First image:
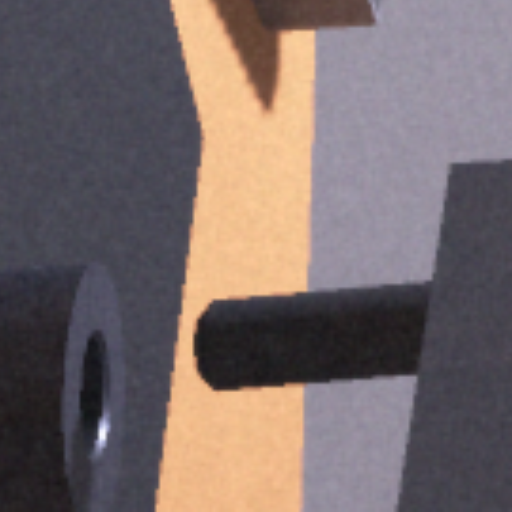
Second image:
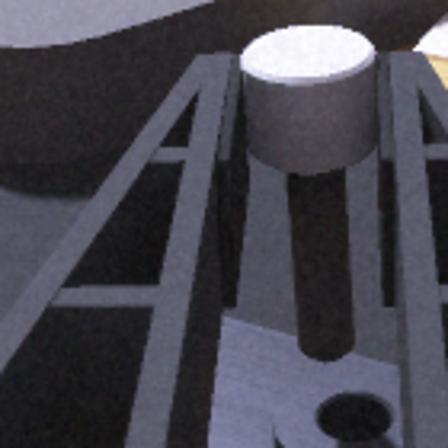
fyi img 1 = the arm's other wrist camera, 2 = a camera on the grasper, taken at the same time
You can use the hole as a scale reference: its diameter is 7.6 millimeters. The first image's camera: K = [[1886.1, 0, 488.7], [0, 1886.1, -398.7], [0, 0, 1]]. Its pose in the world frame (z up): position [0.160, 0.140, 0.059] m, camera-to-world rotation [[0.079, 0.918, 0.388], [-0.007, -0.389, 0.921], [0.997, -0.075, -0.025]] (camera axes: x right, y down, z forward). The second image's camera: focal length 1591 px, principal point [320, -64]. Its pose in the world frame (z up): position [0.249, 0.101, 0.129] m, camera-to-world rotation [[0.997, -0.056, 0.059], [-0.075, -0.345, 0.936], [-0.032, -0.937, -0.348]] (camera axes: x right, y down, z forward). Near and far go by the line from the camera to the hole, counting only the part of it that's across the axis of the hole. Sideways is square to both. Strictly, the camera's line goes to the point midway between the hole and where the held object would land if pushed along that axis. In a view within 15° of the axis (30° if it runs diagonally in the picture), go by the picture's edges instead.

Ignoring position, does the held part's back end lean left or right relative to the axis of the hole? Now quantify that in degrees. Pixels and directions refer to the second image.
Left, 1 degree

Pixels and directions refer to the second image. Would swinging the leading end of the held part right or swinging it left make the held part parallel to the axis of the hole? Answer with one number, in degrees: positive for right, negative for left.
-1

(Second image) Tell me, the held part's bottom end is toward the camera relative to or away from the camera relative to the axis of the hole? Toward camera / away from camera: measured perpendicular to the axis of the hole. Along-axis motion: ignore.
Away

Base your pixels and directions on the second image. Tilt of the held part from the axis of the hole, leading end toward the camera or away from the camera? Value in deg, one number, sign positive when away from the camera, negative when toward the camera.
0

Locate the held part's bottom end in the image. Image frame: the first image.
[199, 346]

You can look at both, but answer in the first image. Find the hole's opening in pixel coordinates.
[95, 394]

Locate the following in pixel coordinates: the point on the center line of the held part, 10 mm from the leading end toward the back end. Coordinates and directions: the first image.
[343, 334]

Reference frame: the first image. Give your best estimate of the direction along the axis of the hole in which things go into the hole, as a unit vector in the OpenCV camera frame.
[-1.00, 0.08, 0.02]

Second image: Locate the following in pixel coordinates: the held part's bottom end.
[327, 351]

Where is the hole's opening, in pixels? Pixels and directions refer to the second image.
[355, 416]

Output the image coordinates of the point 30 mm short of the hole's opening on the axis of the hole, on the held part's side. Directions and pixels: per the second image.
[347, 161]

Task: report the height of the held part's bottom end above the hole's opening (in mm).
7 mm

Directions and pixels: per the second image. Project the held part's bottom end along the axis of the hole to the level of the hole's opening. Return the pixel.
[329, 411]

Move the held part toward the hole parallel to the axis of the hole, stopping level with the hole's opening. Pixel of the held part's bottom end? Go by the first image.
[92, 353]

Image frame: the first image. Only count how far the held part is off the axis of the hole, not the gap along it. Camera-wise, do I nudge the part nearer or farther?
farther

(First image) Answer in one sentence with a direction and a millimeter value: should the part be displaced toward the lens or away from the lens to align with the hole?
It should be displaced 1 mm away from the lens.
